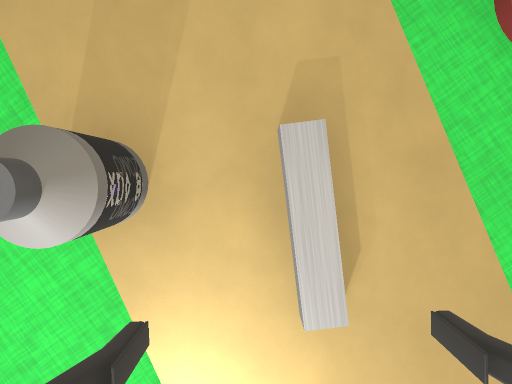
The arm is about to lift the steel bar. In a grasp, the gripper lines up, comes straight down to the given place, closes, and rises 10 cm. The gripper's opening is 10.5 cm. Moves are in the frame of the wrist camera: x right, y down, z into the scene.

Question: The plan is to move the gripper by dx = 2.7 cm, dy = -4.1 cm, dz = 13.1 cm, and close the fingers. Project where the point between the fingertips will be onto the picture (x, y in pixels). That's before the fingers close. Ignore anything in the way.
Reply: (311, 205)

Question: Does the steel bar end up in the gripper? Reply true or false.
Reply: true

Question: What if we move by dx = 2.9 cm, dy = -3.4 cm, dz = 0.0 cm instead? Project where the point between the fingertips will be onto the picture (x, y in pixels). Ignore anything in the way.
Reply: (366, 236)

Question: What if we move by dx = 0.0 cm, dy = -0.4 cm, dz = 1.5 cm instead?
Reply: (286, 304)

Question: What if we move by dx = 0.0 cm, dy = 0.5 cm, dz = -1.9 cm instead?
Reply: (294, 364)

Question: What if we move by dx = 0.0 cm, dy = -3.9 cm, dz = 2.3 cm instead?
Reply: (285, 219)

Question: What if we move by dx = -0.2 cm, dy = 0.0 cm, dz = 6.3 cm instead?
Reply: (276, 286)

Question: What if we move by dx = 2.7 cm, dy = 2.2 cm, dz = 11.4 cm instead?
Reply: (315, 300)

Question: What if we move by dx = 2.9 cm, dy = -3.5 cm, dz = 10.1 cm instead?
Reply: (320, 216)
